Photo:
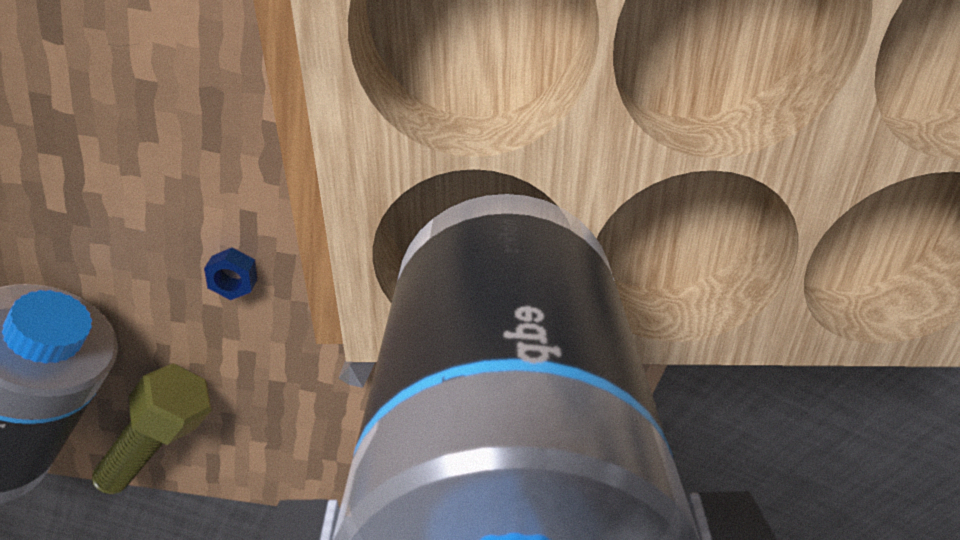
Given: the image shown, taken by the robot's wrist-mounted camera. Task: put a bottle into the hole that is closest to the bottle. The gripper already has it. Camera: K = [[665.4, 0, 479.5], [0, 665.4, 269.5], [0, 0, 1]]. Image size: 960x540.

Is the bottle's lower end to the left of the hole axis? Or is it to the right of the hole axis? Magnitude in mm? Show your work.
Leading end at (504, 289), hole at (474, 262)
Gap along the axis ≈ 19.6 mm
Pushed straight in, it lands at (503, 252)
Its miss has a component of 28.5 px right
Scale that way ≈ 3.23 px/mm
Offset = 28.5 / 3.23 = 8.8 mm
So: 8.8 mm right

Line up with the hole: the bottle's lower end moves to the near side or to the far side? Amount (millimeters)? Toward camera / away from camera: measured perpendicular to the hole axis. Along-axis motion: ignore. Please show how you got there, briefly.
Leading end at (504, 289), hole at (474, 262)
Gap along the axis ≈ 19.6 mm
Pushed straight in, it lands at (503, 252)
Its miss has a component of 10.2 px to the near side
Scale that way ≈ 2.7 px/mm
Offset = 10.2 / 2.7 = 3.8 mm
So: 3.8 mm to the far side

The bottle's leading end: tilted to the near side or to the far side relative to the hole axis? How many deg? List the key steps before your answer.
If it were straight, the bottle would be seen about 36° from end-on
It's seen about 30° from end-on
Its rear end leans 36 - 30 = 6° to the near side, so its leading end points to the far side
So: 6° to the far side
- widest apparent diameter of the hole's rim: 204 px
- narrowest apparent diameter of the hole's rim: 170 px
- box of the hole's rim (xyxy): [372, 170, 577, 339]
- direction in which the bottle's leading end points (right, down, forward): [0.01, -0.48, 0.88]
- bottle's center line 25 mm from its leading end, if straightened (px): (506, 348)
